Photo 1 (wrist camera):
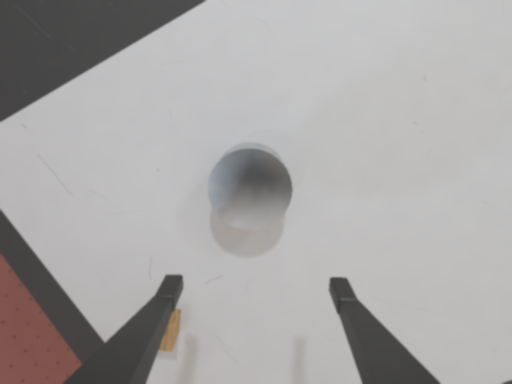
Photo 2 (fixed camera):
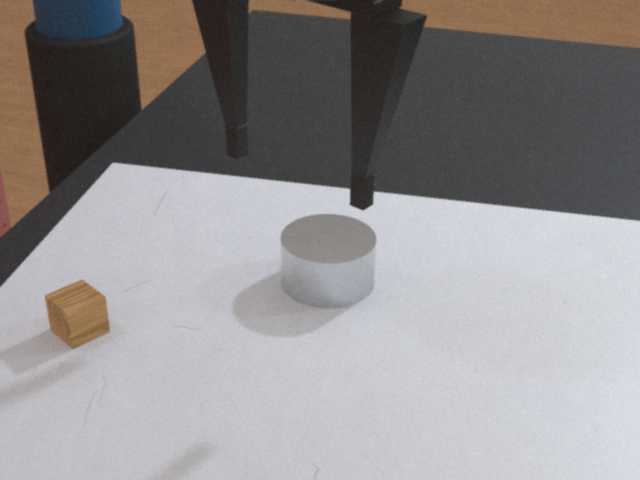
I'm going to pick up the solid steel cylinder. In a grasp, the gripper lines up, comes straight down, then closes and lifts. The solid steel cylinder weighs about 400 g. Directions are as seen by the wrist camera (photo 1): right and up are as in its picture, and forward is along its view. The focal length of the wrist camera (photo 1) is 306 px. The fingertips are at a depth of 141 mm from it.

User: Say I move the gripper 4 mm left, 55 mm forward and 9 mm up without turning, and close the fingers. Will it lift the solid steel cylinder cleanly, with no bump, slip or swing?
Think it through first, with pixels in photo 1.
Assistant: Open fingertips: [197, 241] and [301, 243]
Their height above the table: 18 mm
Way in: clear.
Between the pads: nothing. They close 10 mm to the side of it.
Answer: No

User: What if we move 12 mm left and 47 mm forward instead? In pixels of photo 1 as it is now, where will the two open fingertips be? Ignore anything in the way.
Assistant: [182, 259] and [290, 260]

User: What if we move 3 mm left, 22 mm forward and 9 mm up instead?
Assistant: [187, 252] and [313, 254]
